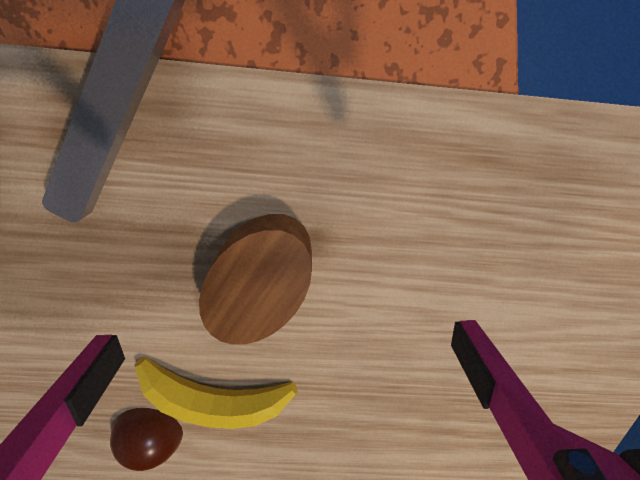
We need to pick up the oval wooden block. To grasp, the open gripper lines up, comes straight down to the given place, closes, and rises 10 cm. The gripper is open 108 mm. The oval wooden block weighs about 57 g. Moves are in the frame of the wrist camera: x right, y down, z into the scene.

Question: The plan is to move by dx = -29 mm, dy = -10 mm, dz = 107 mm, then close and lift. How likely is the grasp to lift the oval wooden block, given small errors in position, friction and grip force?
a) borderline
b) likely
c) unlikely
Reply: b
